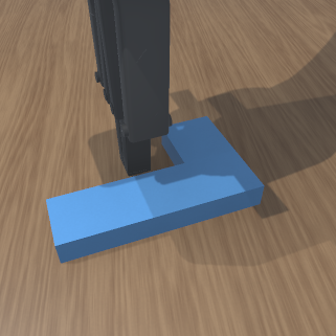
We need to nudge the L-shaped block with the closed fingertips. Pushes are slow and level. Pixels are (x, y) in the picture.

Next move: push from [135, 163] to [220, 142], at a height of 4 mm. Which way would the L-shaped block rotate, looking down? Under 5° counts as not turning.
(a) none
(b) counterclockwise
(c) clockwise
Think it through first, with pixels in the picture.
In the picture, it goes mostly right.
The center of mass is at [166, 186].
The push's line passes above the center of mass.
Pushing right, above the center of mass, turns it clockwise.
Answer: c
